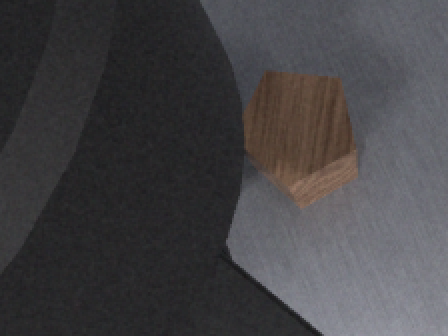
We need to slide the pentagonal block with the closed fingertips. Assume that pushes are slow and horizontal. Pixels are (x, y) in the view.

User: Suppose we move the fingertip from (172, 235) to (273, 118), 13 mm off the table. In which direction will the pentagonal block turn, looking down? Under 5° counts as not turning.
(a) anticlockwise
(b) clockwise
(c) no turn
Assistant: b
